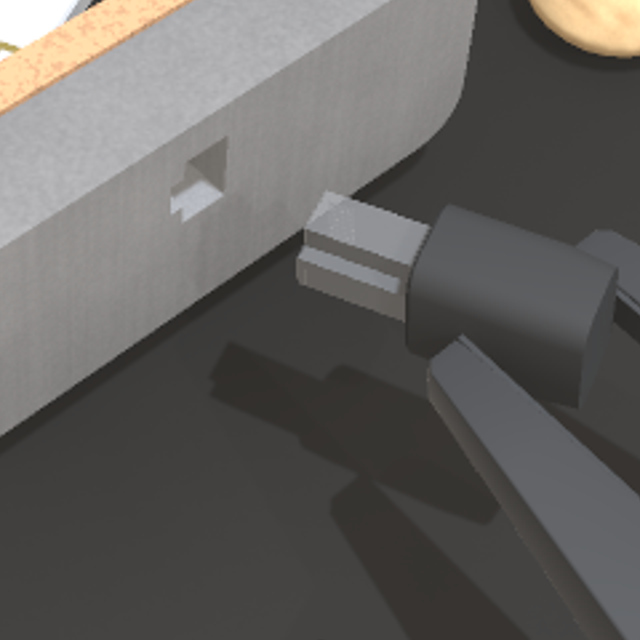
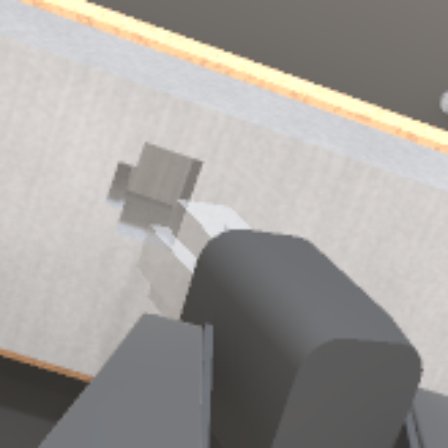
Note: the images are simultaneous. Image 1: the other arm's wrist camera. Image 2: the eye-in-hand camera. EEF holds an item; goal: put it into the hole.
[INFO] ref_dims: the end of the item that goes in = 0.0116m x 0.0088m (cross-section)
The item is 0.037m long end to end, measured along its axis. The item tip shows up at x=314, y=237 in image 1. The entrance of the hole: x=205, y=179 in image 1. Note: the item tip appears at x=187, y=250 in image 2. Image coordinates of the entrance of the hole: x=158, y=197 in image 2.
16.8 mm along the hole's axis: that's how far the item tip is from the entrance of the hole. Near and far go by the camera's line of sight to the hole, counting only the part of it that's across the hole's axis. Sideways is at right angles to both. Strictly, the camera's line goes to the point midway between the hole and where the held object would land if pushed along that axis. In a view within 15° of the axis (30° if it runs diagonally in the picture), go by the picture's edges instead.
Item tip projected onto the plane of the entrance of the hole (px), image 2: x=192, y=195
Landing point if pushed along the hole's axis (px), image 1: x=227, y=156
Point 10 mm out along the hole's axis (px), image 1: x=256, y=227
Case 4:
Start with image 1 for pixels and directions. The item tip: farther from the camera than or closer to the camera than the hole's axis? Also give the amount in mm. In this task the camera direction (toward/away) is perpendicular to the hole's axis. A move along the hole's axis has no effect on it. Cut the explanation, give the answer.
0 mm
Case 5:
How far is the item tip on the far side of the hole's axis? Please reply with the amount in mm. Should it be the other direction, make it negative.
0
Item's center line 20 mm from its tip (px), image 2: x=262, y=334
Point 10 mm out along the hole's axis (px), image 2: x=153, y=229
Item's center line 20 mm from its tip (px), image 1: x=463, y=290
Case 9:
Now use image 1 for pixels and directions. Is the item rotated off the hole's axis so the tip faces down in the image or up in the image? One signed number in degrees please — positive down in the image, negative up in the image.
23
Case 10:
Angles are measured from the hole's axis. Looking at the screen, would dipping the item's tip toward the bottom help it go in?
No
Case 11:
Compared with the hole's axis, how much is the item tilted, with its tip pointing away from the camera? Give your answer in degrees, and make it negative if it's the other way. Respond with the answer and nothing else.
-7
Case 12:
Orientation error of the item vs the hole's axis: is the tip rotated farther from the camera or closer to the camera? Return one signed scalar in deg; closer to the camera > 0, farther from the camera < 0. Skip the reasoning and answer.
7
